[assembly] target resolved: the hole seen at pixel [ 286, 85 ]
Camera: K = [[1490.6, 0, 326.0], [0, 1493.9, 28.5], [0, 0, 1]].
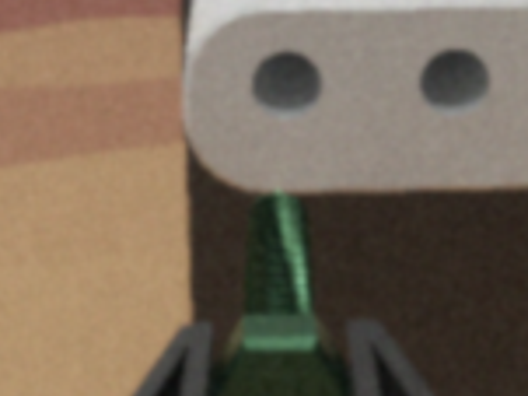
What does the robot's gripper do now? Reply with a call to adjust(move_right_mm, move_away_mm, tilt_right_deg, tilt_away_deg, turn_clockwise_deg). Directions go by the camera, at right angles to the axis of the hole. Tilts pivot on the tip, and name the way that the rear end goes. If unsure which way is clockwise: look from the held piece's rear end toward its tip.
adjust(1.5, -7.8, 1, 2, 0)
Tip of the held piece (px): (278, 218)
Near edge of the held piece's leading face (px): (276, 190)
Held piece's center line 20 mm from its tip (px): (279, 312)
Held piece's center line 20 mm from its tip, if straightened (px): (282, 319)
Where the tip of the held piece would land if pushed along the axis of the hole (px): (275, 155)
